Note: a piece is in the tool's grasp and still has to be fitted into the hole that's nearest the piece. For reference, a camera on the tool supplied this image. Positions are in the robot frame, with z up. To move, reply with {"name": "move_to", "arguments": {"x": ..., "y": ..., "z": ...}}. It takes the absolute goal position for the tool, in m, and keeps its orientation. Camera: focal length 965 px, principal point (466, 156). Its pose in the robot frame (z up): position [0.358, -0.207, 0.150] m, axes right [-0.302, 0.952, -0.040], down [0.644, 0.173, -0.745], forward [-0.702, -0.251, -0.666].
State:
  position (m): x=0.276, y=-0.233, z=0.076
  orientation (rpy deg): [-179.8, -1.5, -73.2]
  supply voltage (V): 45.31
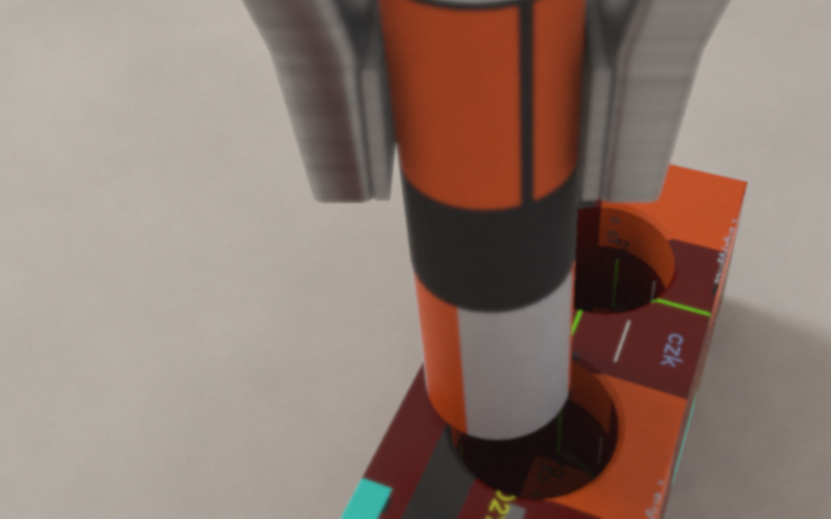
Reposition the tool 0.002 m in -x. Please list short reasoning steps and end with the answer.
Now at x=0.276, y=-0.233, z=0.076
Move by x=-0.002, y=0.000, z=0.000
x: 0.276 - 0.002 = 0.274
y: -0.233 + 0.000 = -0.233
z: 0.076 + 0.000 = 0.076
So: {"name": "move_to", "arguments": {"x": 0.274, "y": -0.233, "z": 0.076}}
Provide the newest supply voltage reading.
45.31 V
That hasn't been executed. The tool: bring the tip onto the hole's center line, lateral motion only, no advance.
{"name": "move_to", "arguments": {"x": 0.281, "y": -0.226, "z": 0.076}}
